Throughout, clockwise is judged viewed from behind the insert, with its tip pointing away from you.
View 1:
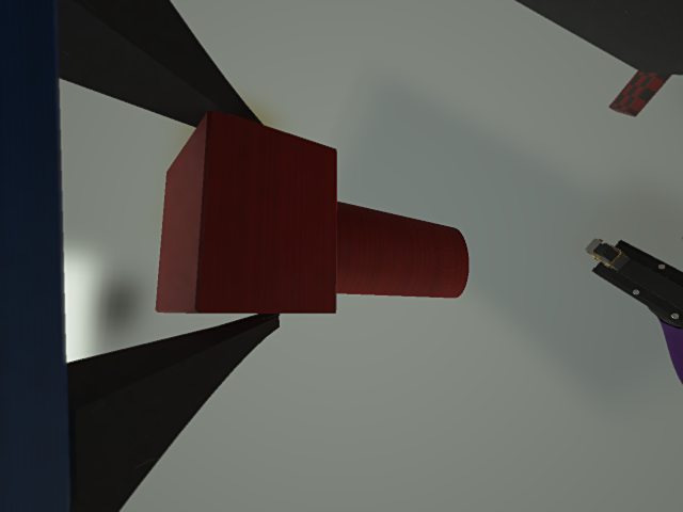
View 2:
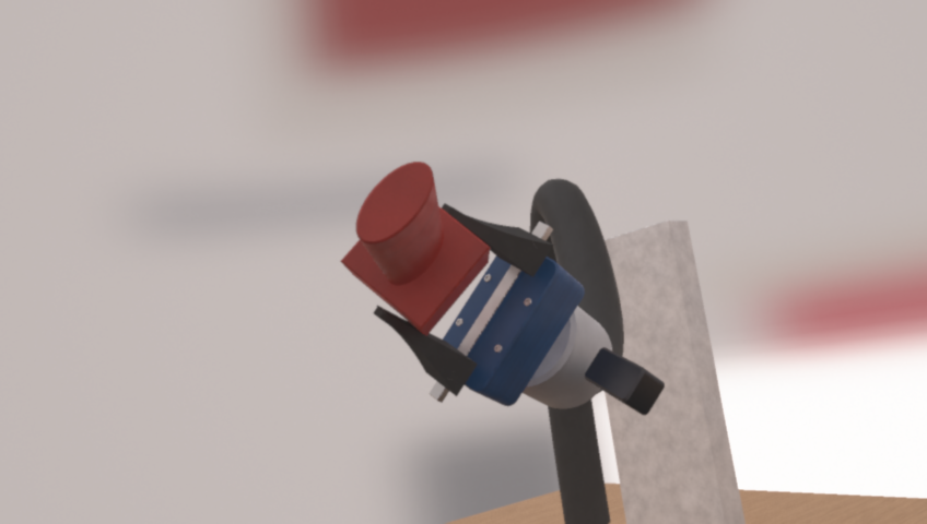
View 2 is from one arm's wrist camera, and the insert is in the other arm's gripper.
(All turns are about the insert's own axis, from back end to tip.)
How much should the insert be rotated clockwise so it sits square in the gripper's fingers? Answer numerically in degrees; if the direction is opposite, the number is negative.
7
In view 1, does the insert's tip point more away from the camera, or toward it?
Away
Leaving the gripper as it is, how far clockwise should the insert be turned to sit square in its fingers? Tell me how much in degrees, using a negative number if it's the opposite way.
7
